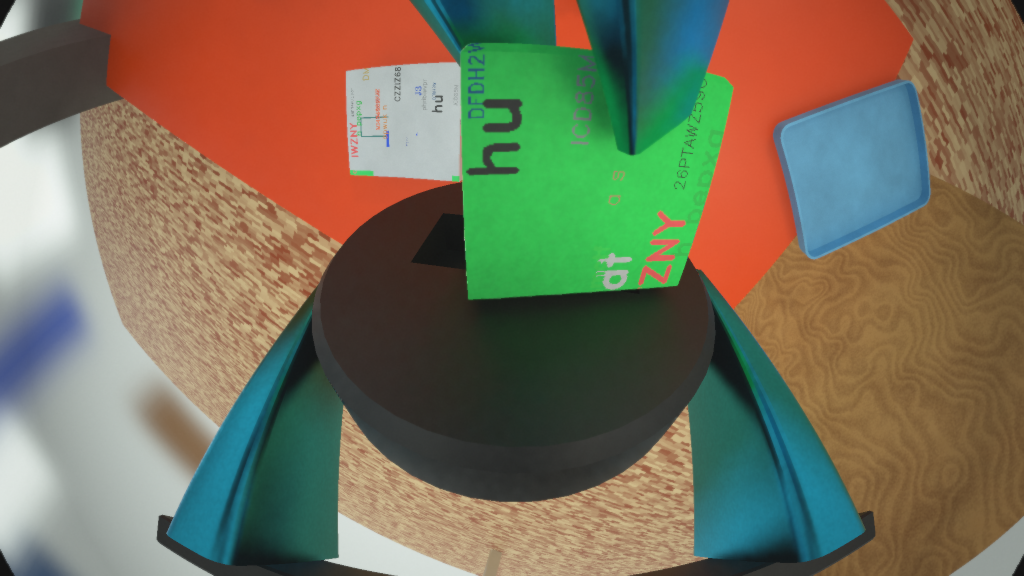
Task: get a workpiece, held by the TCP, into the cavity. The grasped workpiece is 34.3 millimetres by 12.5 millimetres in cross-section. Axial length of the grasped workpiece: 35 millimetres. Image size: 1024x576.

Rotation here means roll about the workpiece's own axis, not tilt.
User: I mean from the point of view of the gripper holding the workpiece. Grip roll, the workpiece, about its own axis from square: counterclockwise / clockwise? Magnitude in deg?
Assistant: Clockwise, 31°
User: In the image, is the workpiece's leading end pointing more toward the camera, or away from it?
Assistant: Away
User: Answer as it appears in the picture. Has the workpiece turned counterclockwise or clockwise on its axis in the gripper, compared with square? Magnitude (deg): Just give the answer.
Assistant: Clockwise, 31°
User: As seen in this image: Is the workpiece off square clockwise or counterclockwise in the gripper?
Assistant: Clockwise
